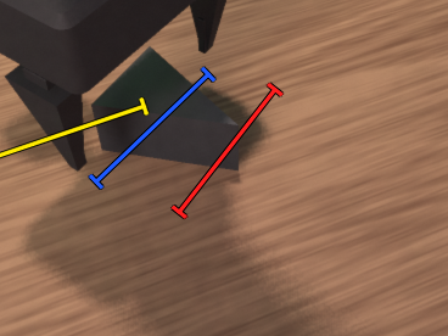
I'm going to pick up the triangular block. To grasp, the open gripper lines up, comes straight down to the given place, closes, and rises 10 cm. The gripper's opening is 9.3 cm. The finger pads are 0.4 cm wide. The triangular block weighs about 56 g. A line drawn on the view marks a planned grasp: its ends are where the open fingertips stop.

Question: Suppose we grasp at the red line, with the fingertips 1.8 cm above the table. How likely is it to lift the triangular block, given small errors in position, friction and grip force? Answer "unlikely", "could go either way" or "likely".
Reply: likely
